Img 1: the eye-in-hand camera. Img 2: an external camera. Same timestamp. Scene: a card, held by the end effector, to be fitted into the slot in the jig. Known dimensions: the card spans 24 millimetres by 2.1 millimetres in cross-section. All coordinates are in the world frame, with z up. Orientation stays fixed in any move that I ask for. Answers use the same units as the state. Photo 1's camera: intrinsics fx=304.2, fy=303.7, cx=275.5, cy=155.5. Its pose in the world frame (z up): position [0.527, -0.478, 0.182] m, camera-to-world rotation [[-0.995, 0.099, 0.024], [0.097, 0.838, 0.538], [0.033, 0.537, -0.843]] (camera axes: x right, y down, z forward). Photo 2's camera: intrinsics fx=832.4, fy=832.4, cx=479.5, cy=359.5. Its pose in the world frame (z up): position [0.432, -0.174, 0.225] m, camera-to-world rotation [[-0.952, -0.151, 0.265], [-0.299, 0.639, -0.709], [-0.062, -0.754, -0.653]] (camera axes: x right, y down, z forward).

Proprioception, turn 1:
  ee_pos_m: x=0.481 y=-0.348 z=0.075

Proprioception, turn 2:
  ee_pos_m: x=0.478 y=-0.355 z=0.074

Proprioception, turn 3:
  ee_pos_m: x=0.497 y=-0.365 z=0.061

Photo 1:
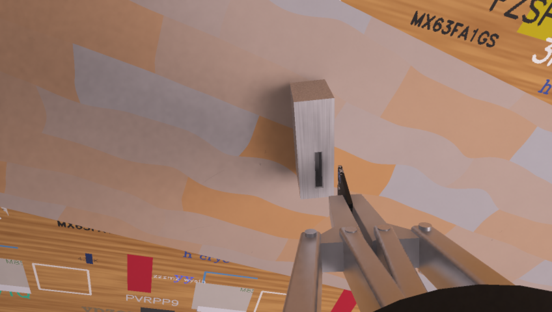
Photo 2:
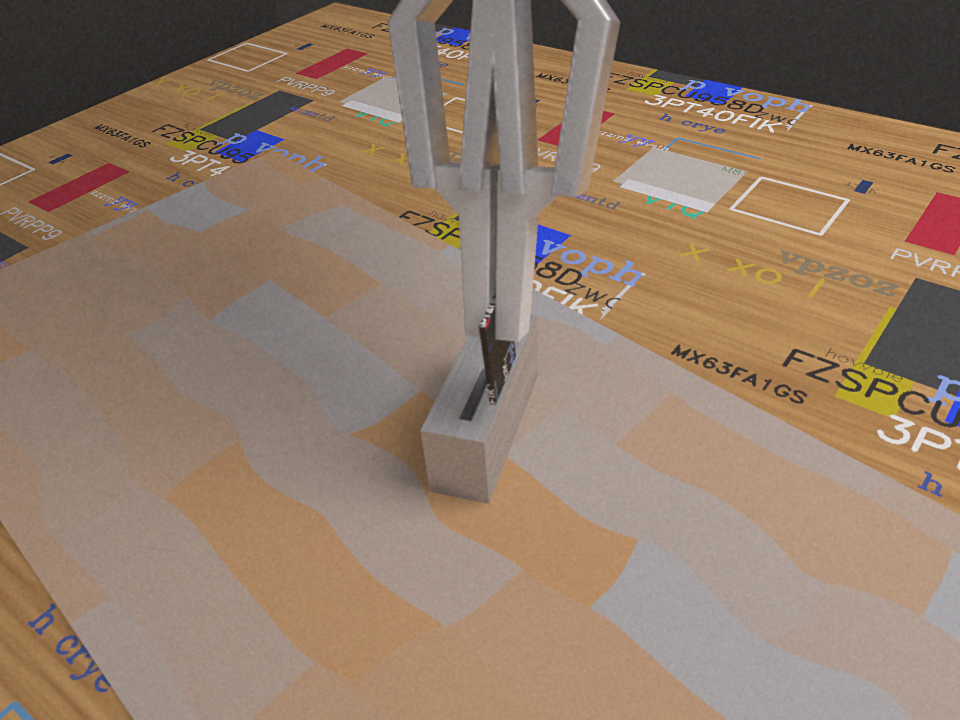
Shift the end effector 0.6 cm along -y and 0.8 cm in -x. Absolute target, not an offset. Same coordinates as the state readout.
x=0.489 y=-0.371 z=0.061
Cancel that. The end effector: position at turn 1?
x=0.481 y=-0.348 z=0.075
